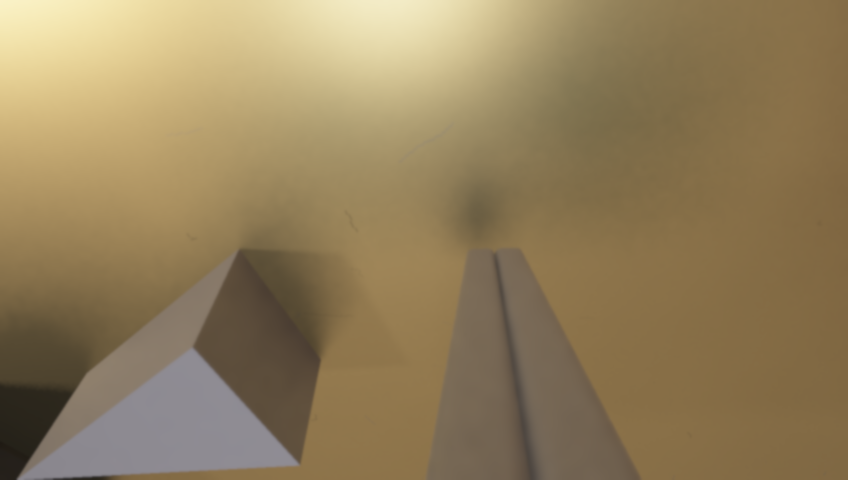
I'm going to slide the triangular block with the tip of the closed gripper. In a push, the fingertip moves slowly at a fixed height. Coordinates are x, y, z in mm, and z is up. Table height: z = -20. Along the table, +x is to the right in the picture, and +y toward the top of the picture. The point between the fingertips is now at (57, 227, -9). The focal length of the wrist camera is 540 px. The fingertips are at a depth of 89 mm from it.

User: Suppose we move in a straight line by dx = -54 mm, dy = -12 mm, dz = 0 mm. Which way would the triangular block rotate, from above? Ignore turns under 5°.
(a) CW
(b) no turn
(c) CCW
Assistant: c
